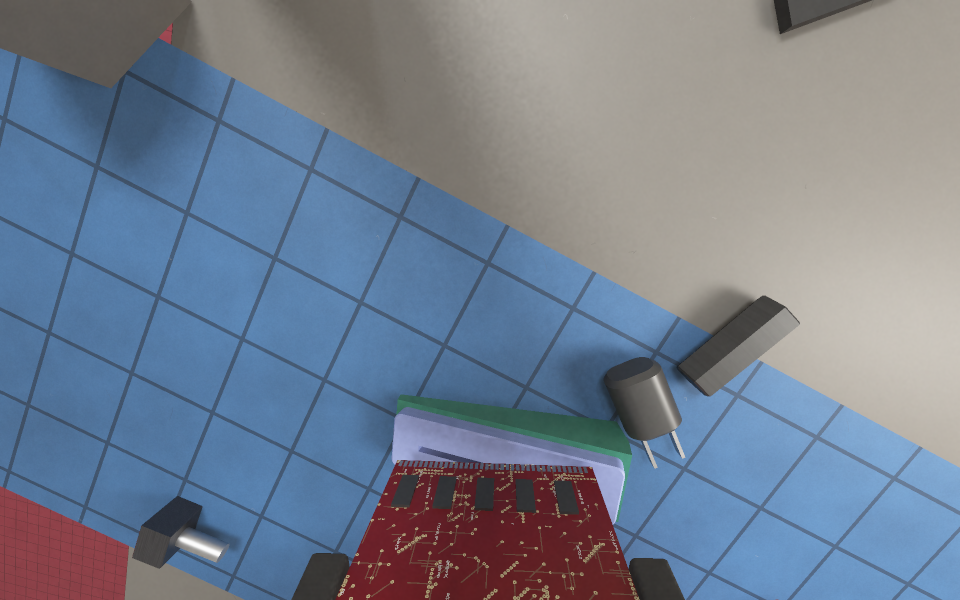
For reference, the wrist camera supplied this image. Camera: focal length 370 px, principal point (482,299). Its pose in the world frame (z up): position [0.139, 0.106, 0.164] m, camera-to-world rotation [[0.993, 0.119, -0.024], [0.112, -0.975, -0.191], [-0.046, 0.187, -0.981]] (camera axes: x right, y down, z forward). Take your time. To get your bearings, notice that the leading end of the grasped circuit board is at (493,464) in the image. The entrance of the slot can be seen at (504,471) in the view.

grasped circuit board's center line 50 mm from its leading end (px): (488,586)
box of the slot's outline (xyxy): [419, 445, 599, 499]
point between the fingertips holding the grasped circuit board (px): (488,569)
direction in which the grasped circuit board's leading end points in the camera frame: [0.06, -0.21, 0.98]
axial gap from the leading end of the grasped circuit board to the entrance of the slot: 8.9 mm
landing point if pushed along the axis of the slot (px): (498,452)
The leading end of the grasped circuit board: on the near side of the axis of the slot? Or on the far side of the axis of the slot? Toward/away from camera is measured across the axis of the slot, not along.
near side
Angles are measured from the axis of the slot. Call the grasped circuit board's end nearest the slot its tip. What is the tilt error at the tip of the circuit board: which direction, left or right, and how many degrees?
Left, 12°
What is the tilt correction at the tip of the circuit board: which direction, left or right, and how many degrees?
Right, 12°
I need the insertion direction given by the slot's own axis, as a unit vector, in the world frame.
[0.21, 0.00, -0.98]
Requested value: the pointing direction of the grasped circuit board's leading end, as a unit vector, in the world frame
[0.01, 0.03, -1.00]
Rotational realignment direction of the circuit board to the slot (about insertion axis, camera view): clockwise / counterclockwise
clockwise
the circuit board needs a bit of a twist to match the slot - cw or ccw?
cw
